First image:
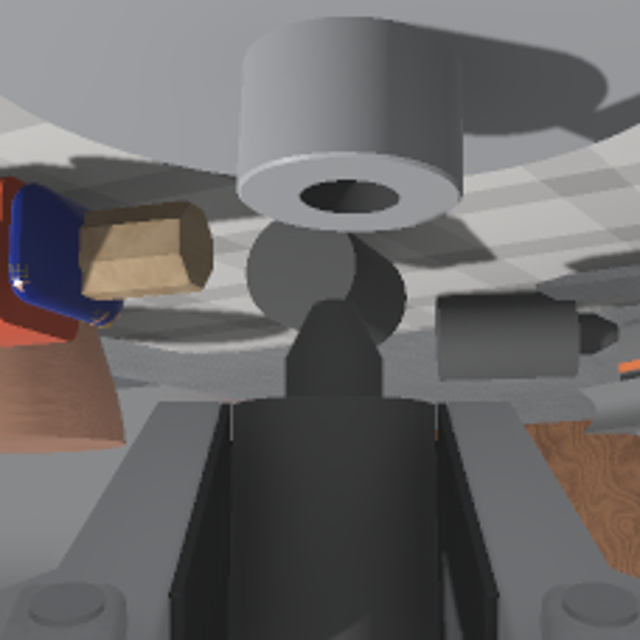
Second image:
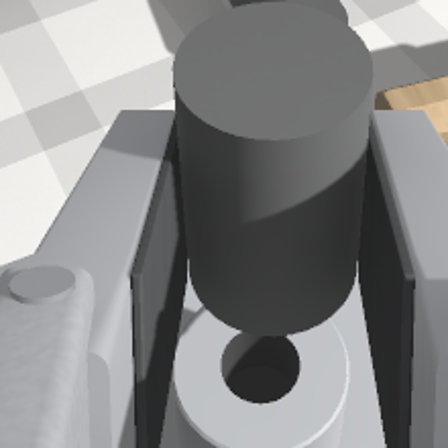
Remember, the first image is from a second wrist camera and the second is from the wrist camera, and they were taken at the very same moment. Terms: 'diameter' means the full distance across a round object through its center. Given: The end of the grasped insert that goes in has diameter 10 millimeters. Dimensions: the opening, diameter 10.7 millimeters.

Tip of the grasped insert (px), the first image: (334,303)
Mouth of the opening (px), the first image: (349,197)
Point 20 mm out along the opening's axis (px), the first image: (345,385)
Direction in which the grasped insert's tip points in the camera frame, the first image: [0.00, -0.97, 0.25]
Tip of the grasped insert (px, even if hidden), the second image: (272,312)
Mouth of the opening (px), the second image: (260,364)
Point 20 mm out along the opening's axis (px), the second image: (263,281)
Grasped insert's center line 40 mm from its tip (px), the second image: (272,85)
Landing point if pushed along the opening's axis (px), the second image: (270,356)
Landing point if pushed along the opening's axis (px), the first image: (336,200)

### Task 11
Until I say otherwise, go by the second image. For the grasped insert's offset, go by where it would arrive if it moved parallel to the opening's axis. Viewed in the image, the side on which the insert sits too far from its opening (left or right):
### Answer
Right

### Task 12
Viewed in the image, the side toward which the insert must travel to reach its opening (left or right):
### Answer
Left

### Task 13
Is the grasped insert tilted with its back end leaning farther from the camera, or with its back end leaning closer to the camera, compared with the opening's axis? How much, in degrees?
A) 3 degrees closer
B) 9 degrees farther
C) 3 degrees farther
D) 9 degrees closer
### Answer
C

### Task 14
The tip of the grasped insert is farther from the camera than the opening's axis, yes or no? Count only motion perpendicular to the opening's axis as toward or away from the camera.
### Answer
Yes

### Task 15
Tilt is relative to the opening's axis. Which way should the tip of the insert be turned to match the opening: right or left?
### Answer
Left
